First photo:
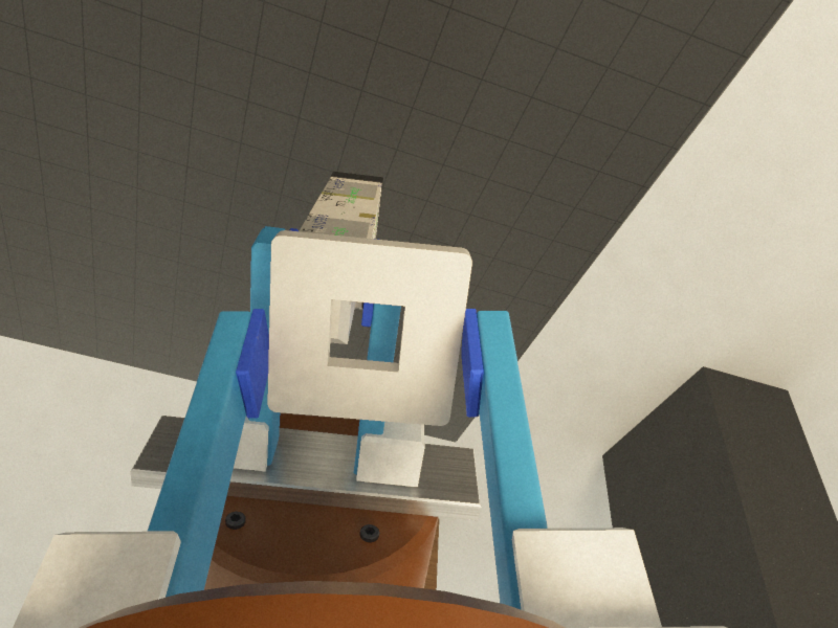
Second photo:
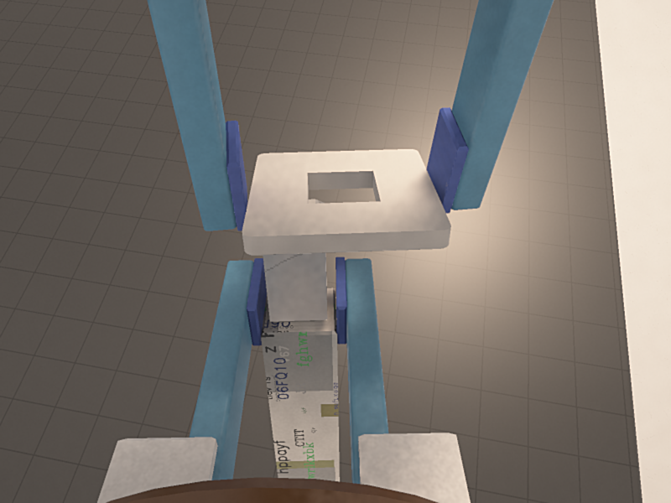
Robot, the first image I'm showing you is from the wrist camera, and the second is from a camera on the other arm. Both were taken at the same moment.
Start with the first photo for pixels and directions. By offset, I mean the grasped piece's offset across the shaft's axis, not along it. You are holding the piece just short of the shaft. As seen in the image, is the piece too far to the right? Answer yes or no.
Yes
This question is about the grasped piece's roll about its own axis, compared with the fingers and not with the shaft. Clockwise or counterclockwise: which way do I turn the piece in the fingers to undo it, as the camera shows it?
counterclockwise
